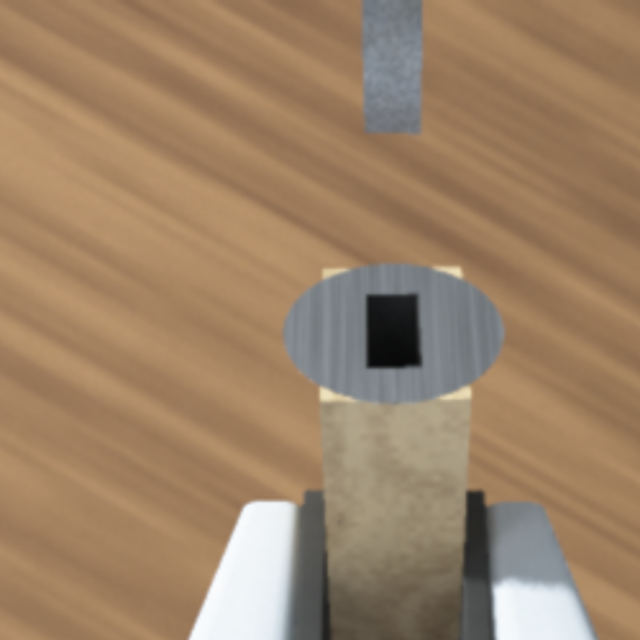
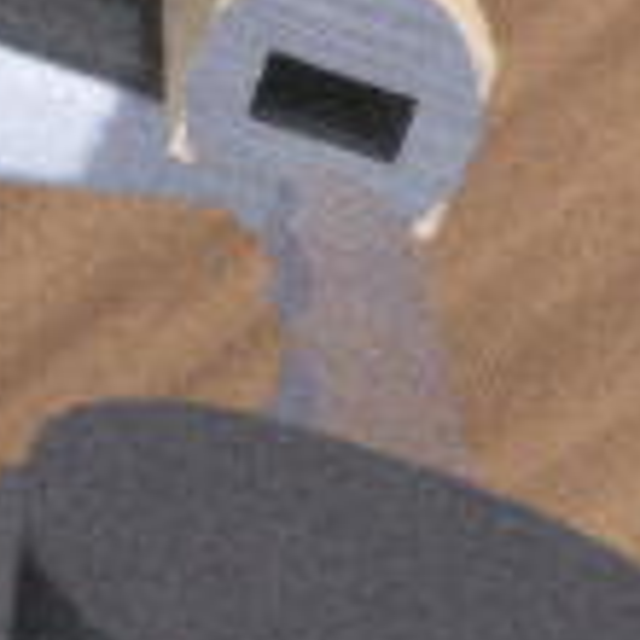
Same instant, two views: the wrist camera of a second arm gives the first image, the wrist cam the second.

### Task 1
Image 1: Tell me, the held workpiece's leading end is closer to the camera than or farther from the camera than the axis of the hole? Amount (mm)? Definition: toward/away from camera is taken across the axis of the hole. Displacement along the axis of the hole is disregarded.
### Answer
Closer, 1.4 mm
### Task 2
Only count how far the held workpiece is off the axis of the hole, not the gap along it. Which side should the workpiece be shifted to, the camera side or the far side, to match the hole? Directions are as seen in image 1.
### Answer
The far side, 1.4 mm.
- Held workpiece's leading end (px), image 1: (392, 123)
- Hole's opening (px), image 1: (393, 330)
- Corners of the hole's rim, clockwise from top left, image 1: (366, 294), (418, 294), (422, 368), (366, 369)
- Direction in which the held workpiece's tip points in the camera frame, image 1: [0.00, 0.66, 0.75]
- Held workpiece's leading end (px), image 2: (316, 200)
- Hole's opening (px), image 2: (332, 107)
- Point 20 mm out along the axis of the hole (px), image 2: (362, 271)
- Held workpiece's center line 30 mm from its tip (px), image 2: (369, 520)
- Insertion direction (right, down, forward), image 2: [-0.09, -0.47, 0.88]
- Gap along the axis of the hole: 13.4 mm
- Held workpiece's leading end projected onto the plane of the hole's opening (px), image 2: (300, 96)
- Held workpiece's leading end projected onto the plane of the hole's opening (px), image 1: (393, 347)
